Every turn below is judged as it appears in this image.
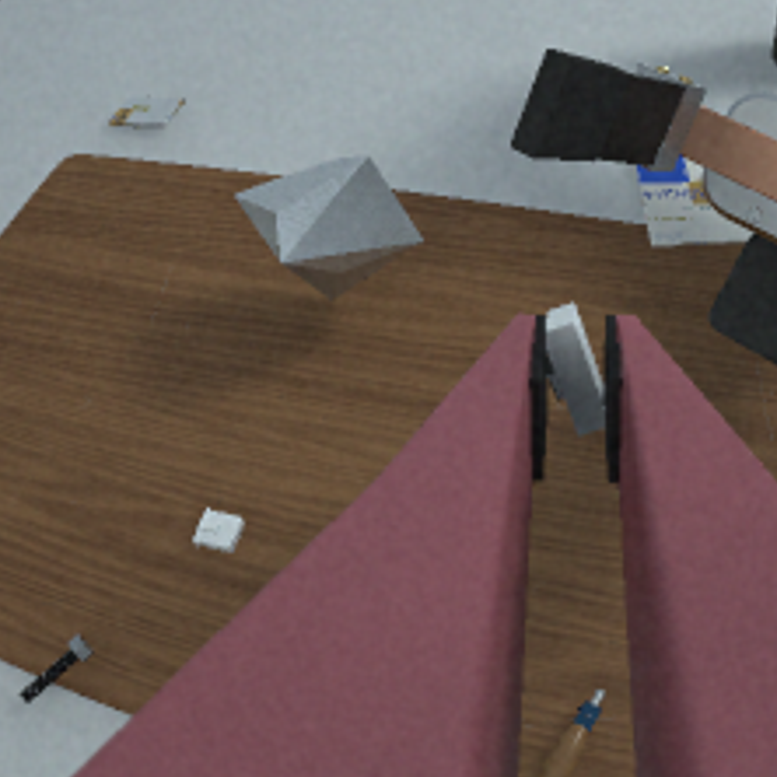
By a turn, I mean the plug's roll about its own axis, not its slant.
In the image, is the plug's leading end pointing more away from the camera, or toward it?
away
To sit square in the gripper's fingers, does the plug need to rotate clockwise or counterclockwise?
clockwise
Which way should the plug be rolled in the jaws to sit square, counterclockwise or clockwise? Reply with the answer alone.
clockwise
